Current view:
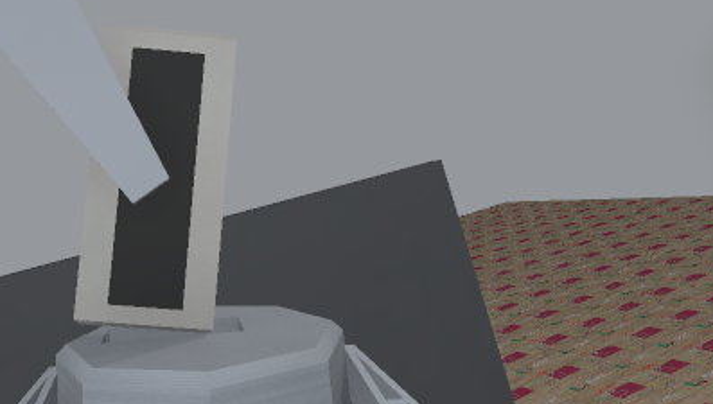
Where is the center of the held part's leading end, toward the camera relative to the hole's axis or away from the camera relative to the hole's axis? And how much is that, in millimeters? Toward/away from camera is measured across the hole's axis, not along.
Toward, 2 mm
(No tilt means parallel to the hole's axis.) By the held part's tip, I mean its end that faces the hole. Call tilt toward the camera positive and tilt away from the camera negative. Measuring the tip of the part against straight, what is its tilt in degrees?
-8.0°
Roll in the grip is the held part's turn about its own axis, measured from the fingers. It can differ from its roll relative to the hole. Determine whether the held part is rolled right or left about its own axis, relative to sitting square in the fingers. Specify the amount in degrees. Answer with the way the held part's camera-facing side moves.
Right, 2.1°
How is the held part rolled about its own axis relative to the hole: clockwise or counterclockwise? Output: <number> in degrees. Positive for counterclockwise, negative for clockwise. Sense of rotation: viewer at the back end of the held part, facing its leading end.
0.0
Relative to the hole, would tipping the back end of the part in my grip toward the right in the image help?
No
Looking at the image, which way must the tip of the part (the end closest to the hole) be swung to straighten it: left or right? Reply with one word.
right
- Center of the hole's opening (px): (173, 329)
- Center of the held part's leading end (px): (144, 319)
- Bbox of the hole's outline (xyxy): [100, 316, 244, 343]
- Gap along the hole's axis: 3 mm
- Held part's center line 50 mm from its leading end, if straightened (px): (134, 105)
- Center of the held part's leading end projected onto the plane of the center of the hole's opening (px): (145, 333)
